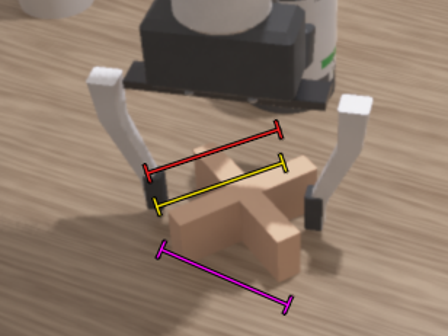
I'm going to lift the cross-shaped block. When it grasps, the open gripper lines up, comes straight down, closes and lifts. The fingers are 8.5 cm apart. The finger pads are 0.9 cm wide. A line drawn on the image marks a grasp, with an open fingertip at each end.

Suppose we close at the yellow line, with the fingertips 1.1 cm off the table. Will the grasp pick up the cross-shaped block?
Yes.
